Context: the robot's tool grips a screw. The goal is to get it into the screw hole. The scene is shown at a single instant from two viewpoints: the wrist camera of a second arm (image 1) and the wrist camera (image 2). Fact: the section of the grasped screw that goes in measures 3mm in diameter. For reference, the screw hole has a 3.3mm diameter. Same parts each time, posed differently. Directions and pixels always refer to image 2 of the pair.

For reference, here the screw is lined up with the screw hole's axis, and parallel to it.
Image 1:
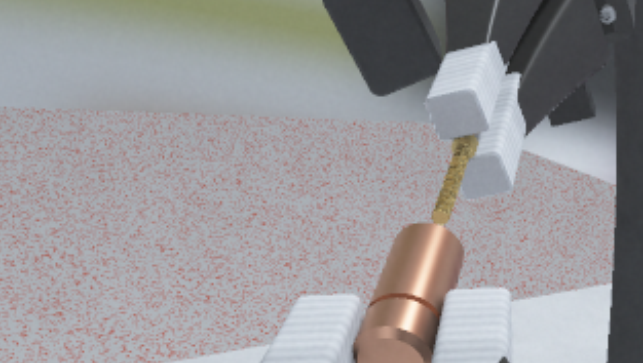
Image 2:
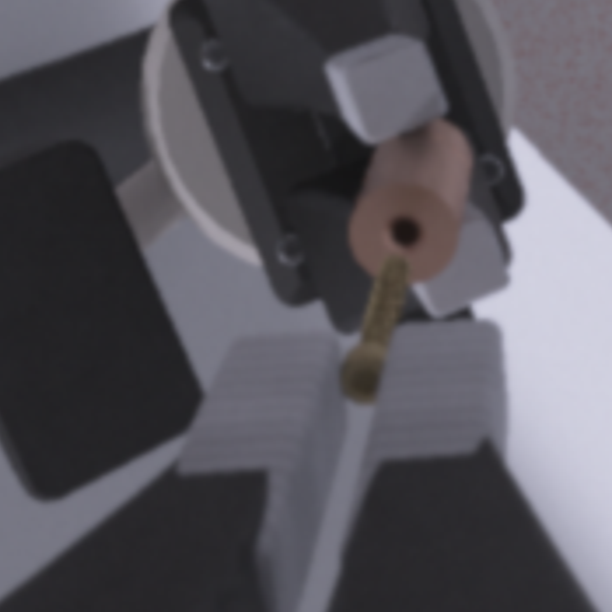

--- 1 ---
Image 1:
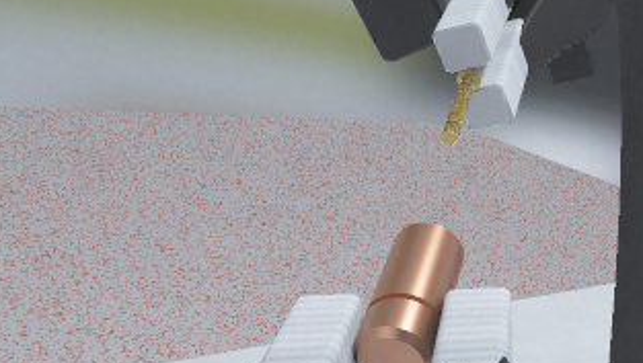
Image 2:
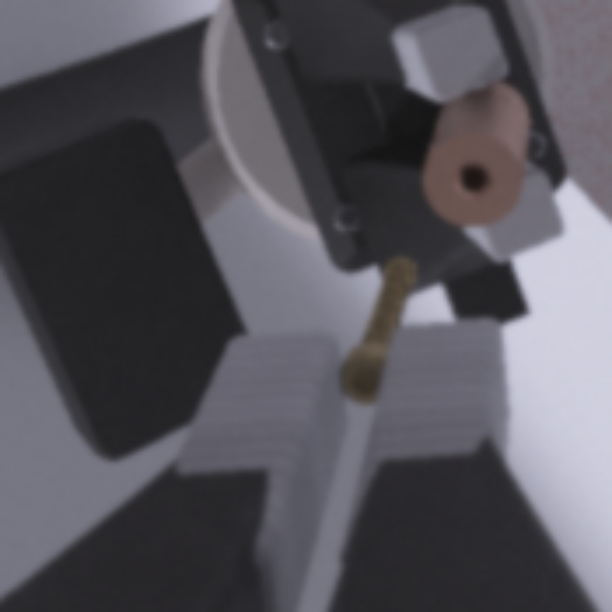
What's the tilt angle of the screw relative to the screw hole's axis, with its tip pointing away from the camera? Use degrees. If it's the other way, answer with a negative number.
0
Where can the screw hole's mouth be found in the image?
(473, 180)

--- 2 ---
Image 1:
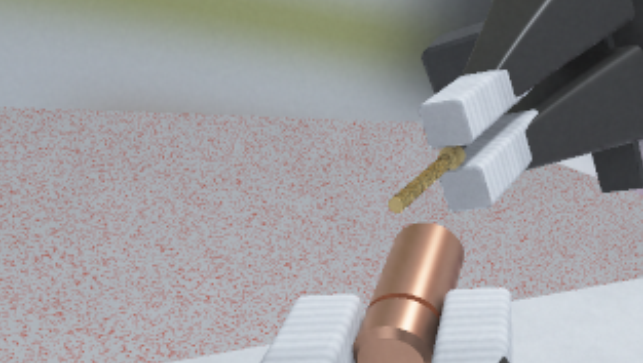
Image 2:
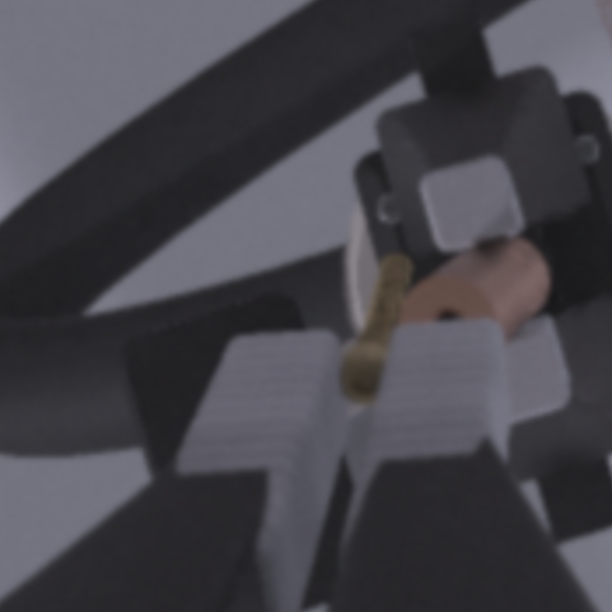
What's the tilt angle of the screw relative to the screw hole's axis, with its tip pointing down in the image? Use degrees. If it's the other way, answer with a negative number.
-10
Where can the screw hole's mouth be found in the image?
(448, 327)

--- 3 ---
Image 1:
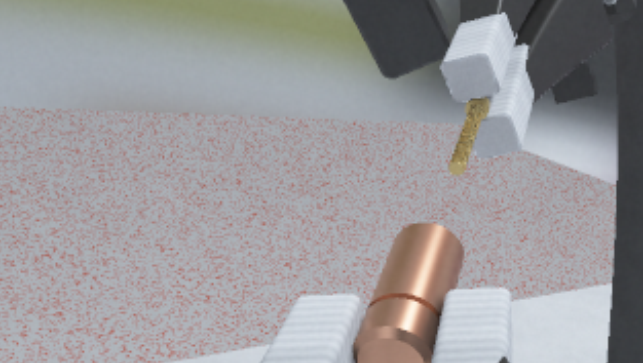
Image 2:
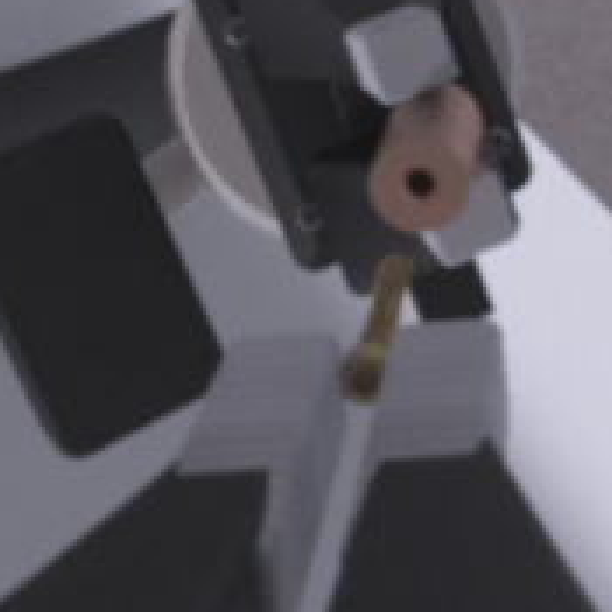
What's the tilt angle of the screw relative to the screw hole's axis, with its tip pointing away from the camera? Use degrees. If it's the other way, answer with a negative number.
0
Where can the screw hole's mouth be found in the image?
(419, 185)

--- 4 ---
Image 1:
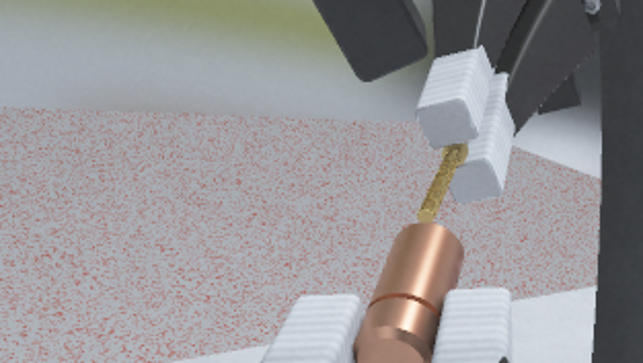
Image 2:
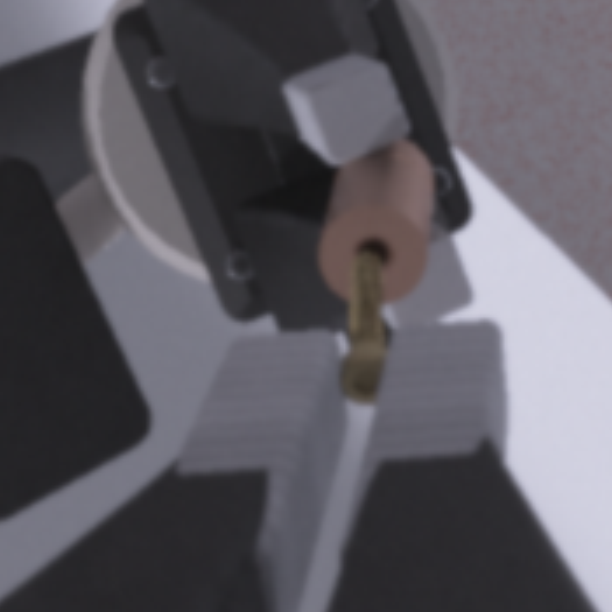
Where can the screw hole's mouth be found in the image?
(373, 256)

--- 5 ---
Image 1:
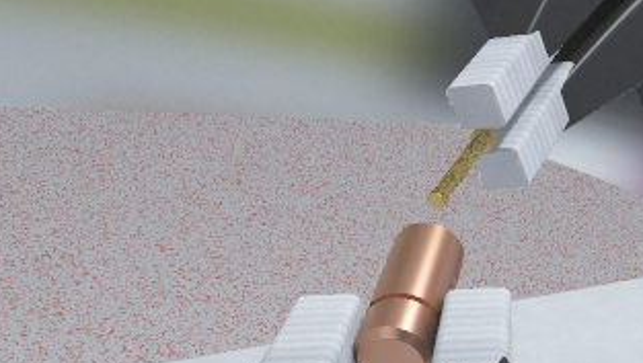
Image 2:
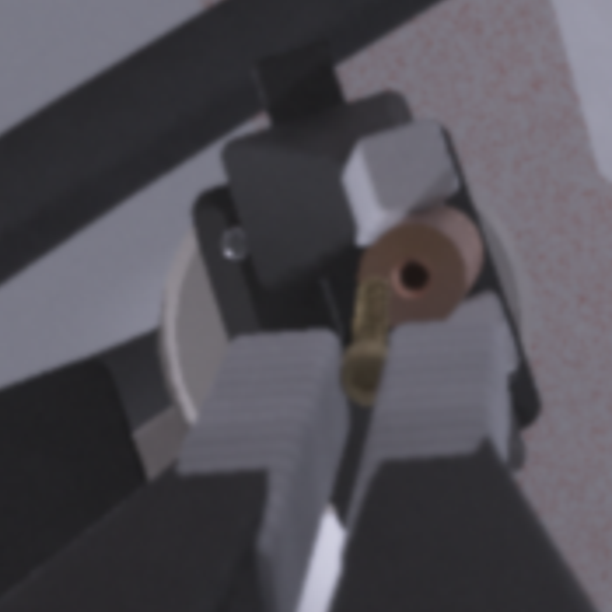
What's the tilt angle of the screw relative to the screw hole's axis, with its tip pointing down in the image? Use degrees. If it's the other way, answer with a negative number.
-9
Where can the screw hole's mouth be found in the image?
(413, 277)
